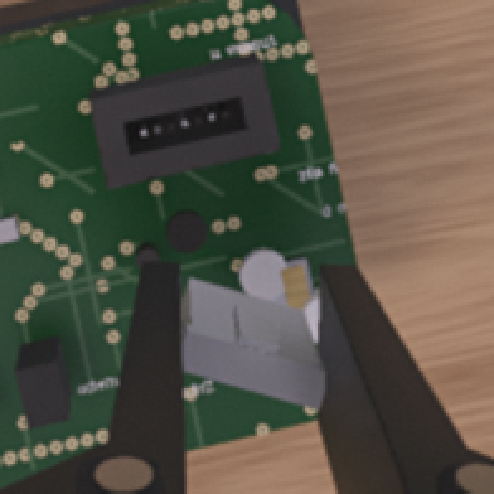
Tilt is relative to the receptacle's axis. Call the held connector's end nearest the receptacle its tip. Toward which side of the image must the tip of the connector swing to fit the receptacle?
Left

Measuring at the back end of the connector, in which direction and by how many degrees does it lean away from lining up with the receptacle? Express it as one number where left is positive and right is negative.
+3°

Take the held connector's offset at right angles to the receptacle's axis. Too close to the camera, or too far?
Too far.

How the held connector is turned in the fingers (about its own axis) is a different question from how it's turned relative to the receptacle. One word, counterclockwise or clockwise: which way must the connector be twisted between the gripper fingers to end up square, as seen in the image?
counterclockwise

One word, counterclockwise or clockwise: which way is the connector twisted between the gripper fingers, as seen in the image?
clockwise

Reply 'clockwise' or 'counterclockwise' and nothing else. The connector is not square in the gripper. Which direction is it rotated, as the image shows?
clockwise

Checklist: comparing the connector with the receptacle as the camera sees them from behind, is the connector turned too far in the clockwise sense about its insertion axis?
Yes

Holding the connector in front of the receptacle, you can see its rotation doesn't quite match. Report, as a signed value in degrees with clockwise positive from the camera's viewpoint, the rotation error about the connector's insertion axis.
+28 degrees

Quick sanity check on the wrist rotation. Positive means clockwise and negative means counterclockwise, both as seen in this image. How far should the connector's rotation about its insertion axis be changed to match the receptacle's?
-28°
